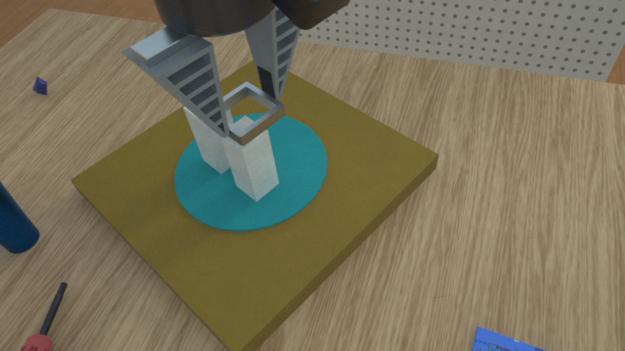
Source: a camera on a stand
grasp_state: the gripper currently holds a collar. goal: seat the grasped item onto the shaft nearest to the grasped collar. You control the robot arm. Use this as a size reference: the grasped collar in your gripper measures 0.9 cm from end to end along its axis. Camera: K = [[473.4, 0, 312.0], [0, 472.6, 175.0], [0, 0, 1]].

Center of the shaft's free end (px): (243, 132)
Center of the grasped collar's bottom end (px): (246, 117)
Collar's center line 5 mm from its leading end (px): (244, 112)
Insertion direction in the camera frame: [0.08, 0.64, 0.77]
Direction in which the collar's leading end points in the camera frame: [0.08, 0.64, 0.76]
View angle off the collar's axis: 48°
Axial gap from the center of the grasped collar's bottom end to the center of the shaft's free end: 14.2 mm
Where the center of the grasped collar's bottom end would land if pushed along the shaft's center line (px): (249, 131)

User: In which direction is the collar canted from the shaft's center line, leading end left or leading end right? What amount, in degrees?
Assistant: 0°

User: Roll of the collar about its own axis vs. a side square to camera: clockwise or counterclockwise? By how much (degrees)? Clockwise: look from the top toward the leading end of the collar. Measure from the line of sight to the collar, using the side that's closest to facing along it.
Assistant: 32° counterclockwise

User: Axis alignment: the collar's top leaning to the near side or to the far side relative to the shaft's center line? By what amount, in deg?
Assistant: 0°

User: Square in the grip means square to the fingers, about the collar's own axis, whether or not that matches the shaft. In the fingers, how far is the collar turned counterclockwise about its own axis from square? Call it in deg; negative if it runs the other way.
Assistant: 0

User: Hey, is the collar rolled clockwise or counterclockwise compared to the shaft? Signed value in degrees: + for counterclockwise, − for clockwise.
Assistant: 0
